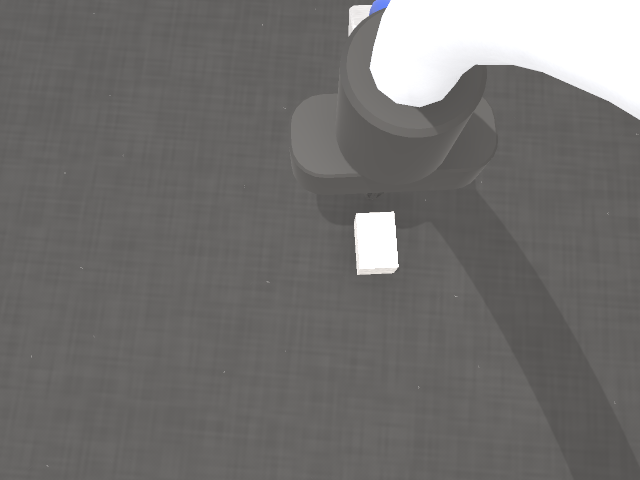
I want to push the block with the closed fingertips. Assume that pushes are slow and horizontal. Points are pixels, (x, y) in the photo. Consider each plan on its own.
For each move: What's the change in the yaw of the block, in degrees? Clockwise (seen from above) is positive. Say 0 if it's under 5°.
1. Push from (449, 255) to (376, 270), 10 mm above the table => 39
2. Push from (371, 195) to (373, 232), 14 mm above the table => 0
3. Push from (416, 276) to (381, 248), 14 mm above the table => 14
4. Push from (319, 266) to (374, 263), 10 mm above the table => -36
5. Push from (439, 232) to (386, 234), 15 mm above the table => -12
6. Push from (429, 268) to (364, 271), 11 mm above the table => 51
